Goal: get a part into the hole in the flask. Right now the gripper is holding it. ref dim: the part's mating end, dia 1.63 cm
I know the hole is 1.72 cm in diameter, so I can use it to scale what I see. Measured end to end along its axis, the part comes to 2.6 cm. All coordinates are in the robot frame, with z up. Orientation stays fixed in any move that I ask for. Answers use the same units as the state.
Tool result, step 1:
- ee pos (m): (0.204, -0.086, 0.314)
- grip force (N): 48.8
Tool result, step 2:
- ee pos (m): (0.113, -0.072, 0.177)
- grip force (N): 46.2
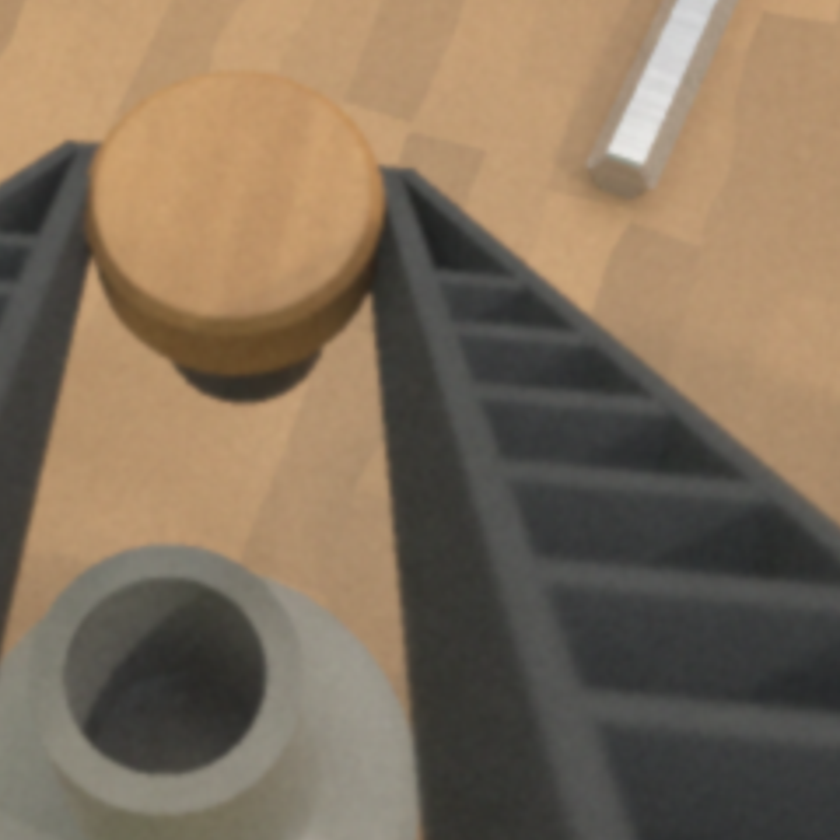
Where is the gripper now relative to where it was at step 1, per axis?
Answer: (-0.091, 0.014, -0.137)
